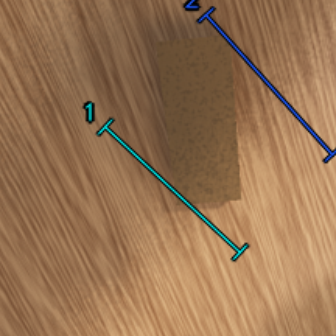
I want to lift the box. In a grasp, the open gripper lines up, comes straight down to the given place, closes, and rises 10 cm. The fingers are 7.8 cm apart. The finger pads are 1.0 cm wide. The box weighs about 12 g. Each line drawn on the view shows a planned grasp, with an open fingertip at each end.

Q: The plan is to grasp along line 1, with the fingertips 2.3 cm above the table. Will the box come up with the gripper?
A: No
